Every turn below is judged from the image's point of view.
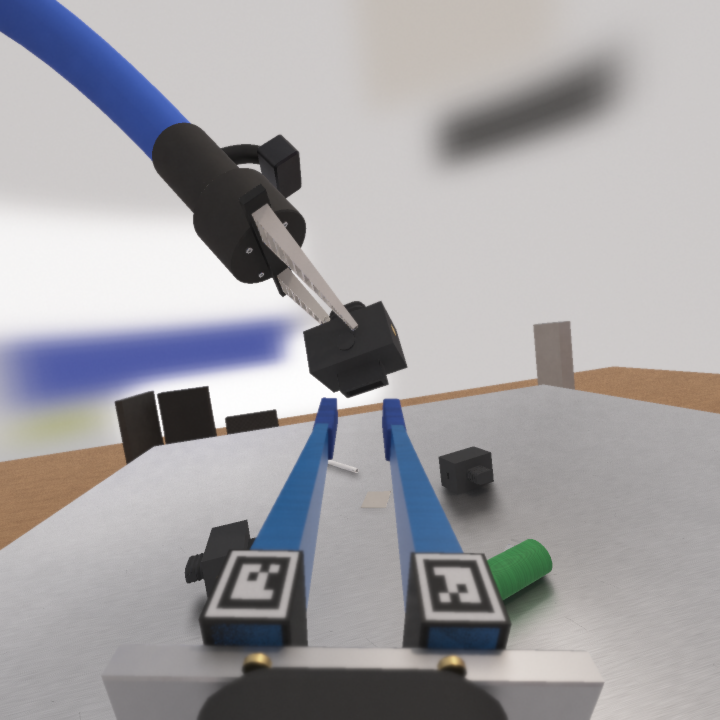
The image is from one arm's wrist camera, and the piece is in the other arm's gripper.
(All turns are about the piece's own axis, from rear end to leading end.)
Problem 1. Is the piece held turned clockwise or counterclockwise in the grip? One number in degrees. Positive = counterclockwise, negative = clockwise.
19.1
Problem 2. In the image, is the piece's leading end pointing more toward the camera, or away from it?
Toward
